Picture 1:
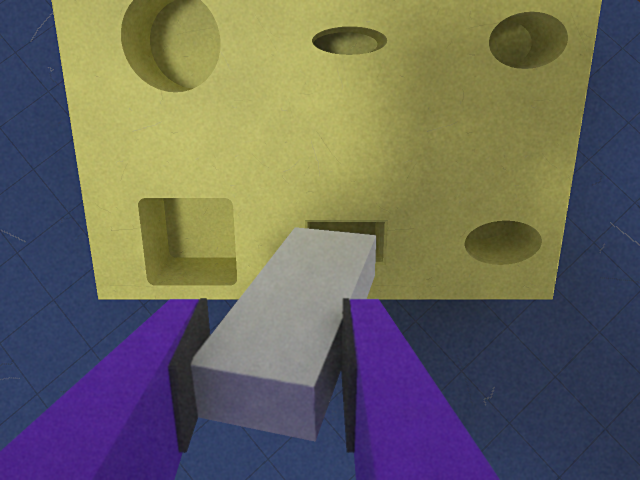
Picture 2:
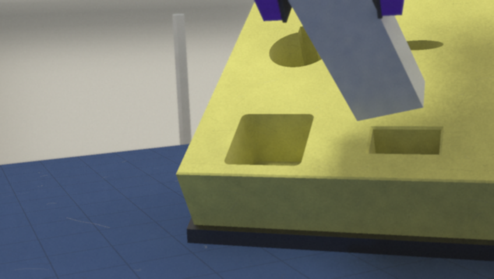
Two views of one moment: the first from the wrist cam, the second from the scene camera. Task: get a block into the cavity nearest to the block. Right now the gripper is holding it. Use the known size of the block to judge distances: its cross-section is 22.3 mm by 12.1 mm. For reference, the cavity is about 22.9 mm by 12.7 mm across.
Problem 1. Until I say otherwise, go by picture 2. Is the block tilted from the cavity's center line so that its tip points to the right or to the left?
right

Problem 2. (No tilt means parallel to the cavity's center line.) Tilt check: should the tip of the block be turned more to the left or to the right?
left

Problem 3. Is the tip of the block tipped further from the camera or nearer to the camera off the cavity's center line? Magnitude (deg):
further, 4°

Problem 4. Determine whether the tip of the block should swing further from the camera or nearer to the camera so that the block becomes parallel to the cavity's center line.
nearer

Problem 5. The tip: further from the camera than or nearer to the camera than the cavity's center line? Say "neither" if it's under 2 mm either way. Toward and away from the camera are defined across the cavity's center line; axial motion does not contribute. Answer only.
further
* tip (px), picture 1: (334, 251)
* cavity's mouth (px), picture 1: (346, 243)
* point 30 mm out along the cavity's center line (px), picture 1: (352, 283)
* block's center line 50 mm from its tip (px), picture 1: (270, 368)
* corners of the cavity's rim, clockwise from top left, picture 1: (307, 222), (385, 222), (383, 262), (307, 262)
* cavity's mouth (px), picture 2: (404, 139)
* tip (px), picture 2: (391, 101)
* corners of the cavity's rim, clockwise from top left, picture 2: (372, 127), (441, 127), (439, 153), (368, 152)
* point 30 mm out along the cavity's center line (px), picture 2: (398, 66)
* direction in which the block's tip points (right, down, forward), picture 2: [0.47, 0.65, 0.60]
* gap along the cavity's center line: 14.2 mm
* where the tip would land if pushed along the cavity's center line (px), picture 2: (394, 134)
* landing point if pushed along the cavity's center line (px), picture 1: (333, 234)

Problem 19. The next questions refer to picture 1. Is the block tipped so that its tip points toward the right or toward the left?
Its tip points toward the right.

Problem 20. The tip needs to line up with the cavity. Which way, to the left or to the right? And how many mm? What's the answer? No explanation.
right, 3.4 mm

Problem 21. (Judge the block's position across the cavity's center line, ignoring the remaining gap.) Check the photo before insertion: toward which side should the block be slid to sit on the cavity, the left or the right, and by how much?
The right, 3.4 mm
